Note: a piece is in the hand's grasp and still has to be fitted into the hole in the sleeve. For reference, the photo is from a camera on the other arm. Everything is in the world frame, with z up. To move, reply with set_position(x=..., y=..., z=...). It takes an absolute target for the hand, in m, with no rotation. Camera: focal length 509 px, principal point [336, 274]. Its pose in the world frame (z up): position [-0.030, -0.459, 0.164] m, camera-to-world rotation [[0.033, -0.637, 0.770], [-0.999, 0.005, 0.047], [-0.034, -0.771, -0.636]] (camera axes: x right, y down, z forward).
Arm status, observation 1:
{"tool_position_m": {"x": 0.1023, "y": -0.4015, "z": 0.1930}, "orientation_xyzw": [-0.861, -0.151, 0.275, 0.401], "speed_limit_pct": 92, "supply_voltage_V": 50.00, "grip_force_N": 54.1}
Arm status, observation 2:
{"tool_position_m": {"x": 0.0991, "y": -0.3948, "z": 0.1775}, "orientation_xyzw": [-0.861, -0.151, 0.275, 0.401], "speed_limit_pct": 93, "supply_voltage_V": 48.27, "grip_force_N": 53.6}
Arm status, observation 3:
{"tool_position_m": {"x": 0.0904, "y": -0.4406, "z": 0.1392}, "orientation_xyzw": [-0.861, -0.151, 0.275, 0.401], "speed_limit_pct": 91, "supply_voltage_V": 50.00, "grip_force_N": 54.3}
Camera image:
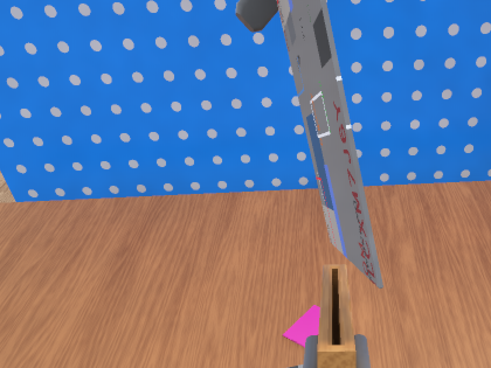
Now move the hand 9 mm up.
set_position(x=0.0904, y=-0.4406, z=0.1482)
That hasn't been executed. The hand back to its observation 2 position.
set_position(x=0.0991, y=-0.3948, z=0.1775)
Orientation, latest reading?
[-0.861, -0.151, 0.275, 0.401]
